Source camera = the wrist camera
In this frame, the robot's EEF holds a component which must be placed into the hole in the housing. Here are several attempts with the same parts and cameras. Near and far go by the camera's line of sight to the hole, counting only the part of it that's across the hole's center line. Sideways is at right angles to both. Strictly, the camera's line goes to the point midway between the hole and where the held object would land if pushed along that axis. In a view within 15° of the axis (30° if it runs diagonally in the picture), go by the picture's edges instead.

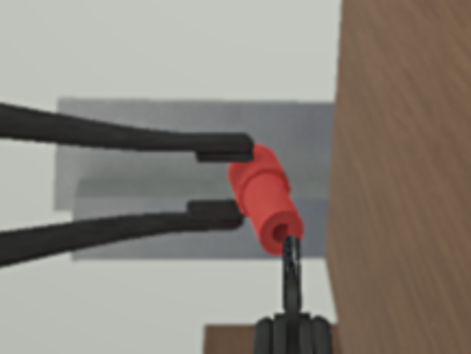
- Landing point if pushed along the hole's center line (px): (281, 222)

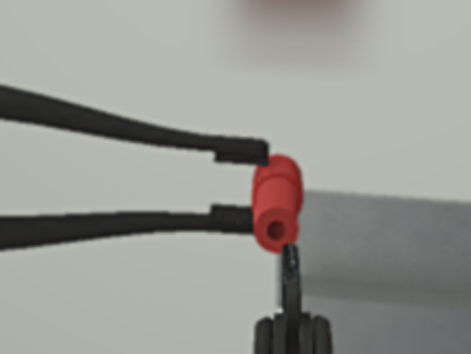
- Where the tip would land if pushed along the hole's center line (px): (289, 225)

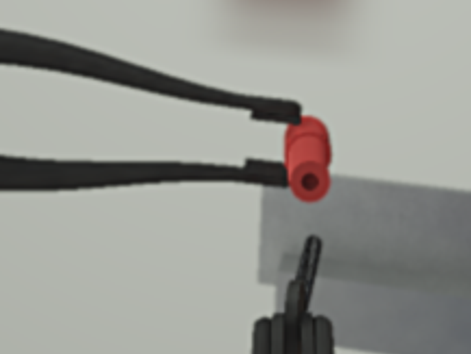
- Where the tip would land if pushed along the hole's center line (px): (309, 182)

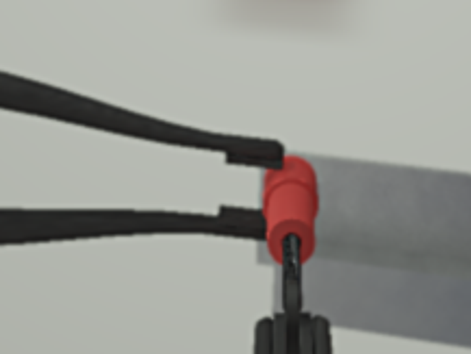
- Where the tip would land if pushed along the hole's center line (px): (291, 243)

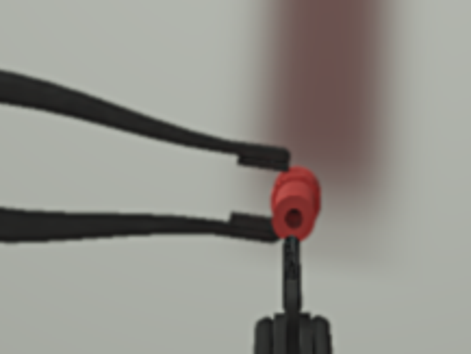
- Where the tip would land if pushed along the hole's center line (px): (293, 220)

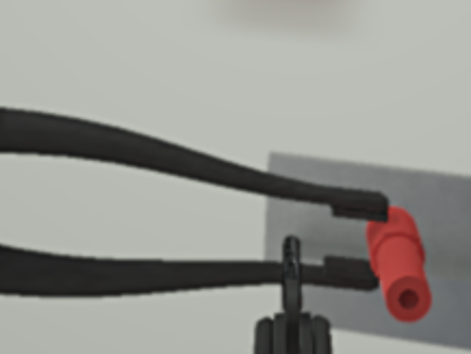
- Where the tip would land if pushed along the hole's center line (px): (291, 230)

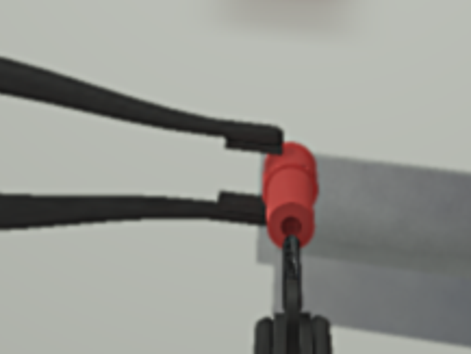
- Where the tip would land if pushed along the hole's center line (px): (291, 243)

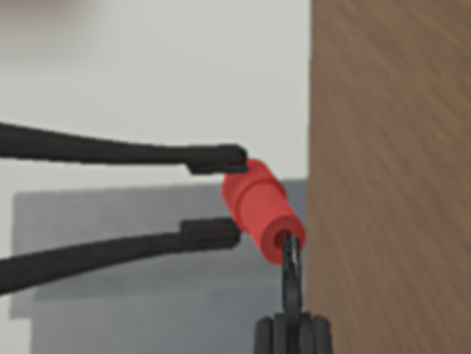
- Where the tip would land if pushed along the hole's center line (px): (290, 241)
